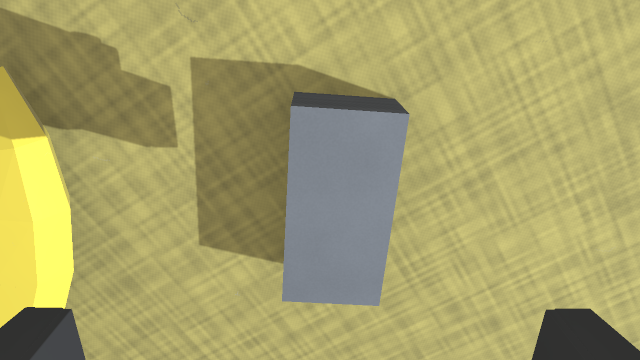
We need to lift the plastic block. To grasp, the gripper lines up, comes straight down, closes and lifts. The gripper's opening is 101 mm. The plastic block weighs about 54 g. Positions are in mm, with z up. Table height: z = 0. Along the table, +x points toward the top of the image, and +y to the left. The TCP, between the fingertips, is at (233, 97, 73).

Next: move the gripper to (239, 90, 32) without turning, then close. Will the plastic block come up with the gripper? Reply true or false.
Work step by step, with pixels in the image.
Open fingertips: (171, 227) and (496, 229)
Their height above the table: 32 mm
Way in: clear.
Between the pads: nothing. They close 9 mm short of it.
Answer: false

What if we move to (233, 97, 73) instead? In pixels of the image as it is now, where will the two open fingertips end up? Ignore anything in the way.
(84, 344) and (536, 344)

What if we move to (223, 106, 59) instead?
(85, 332) and (468, 332)
